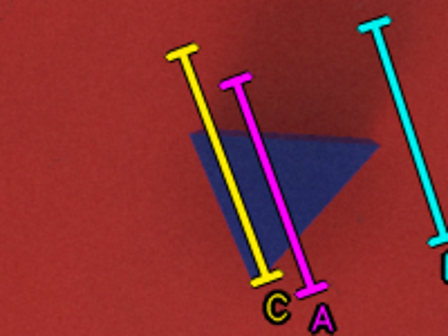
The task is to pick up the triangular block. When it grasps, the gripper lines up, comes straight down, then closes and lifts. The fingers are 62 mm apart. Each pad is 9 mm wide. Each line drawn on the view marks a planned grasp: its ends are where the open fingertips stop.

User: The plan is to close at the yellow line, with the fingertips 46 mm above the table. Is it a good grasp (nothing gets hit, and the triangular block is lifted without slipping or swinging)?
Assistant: No
